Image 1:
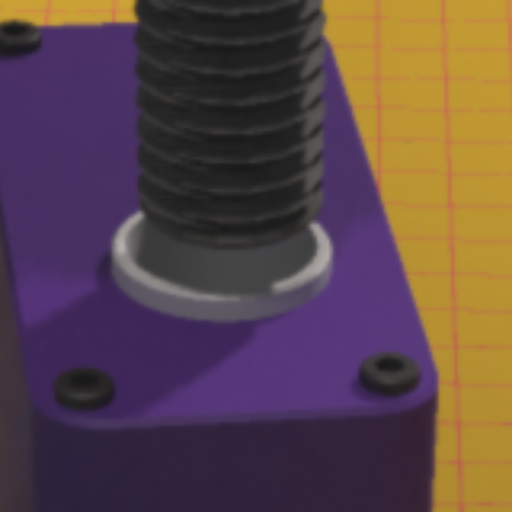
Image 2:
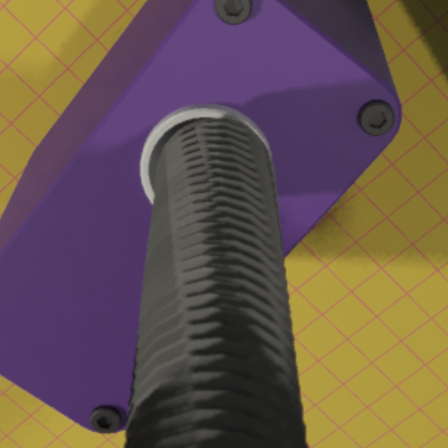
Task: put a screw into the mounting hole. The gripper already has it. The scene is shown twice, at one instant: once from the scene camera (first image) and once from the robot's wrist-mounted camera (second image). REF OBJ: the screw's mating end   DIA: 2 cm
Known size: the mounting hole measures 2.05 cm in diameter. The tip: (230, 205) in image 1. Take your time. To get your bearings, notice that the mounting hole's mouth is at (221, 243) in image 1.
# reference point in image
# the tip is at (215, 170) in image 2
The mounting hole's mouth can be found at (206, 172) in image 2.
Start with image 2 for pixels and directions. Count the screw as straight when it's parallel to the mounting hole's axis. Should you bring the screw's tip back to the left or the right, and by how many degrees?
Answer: The right, 2°
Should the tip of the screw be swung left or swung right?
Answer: It should be swung right.
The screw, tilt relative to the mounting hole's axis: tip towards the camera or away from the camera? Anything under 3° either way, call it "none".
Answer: none
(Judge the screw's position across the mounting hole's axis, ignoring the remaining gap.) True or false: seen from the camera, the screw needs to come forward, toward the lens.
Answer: False
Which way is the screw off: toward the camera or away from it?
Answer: Toward the camera, 3.3 mm.
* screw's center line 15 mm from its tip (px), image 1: (230, 77)
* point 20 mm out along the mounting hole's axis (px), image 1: (224, 71)
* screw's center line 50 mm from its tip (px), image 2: (215, 316)
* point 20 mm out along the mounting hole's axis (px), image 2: (200, 221)
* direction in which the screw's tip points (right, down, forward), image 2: [-0.01, -0.45, 0.89]
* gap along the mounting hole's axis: 6.4 mm
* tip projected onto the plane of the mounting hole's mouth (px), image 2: (217, 156)
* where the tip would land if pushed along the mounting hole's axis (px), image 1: (229, 260)
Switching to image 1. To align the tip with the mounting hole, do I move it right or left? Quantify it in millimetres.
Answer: left, 0.9 mm
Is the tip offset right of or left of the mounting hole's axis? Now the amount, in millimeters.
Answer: right, 0.9 mm
